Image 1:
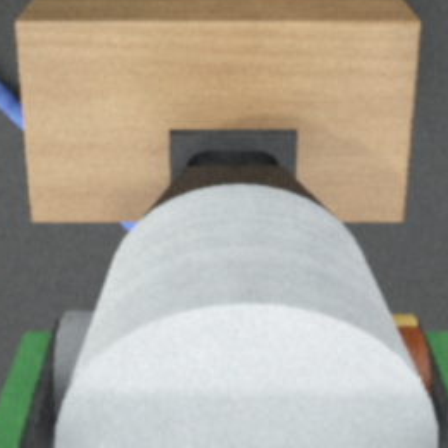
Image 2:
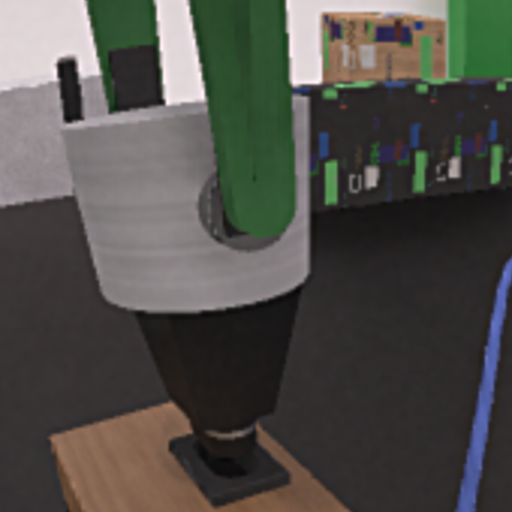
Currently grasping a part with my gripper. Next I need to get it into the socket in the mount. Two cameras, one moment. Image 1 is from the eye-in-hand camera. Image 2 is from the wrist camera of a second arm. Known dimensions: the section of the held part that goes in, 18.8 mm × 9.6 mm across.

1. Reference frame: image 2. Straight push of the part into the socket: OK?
Yes. It's lined up and straight, so push it straight in.
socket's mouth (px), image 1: (233, 172)
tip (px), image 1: (233, 183)
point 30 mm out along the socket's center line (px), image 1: (237, 263)
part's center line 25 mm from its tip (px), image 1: (237, 259)
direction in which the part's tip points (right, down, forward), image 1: [0.00, -0.32, 0.95]
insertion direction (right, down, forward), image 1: [0.00, -0.32, 0.95]
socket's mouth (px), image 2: (225, 454)
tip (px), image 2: (223, 436)
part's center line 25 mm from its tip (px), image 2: (208, 316)
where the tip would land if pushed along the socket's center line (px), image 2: (225, 454)
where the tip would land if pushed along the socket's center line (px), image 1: (233, 172)
